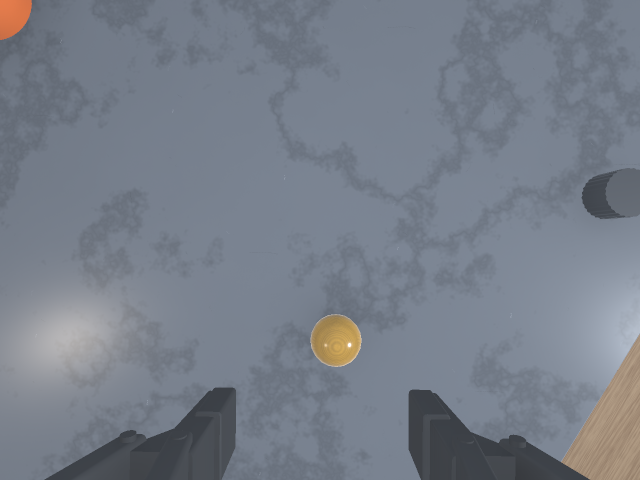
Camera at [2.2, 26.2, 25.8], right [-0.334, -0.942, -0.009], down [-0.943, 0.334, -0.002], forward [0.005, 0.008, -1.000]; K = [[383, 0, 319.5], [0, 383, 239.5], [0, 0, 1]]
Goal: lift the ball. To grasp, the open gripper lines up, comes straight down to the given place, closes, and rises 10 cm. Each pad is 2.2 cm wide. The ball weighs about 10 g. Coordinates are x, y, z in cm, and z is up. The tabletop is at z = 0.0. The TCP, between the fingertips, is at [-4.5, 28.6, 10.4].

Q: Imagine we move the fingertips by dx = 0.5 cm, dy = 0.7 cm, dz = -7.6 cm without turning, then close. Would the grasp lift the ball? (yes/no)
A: no

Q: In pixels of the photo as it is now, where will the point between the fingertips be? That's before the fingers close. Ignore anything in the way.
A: [308, 356]

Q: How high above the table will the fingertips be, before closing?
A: 2.8 cm
